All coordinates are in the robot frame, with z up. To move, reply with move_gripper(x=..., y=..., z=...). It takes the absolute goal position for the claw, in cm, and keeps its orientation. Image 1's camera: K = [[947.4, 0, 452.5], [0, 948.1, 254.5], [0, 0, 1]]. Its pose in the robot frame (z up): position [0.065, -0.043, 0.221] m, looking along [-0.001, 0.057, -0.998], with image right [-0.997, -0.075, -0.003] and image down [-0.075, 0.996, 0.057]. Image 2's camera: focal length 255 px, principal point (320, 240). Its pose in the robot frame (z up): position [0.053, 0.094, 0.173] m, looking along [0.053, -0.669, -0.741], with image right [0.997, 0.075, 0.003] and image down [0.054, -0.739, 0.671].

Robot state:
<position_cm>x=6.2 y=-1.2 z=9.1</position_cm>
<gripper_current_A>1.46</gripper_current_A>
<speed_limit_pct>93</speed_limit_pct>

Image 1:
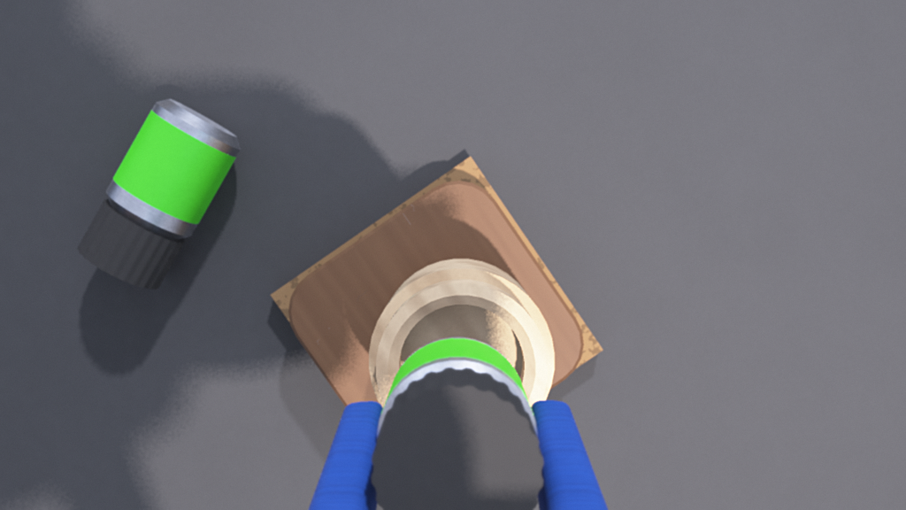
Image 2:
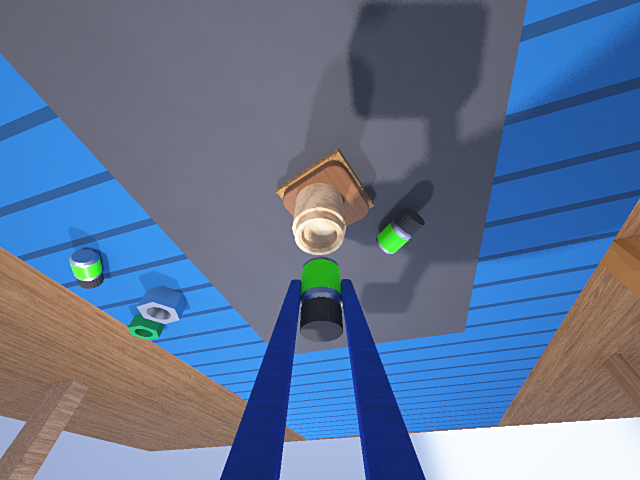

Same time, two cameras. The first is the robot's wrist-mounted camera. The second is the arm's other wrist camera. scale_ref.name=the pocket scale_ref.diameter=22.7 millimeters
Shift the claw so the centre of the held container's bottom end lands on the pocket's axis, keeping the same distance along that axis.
move_gripper(x=6.1, y=-1.3, z=9.1)

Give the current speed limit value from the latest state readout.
93%
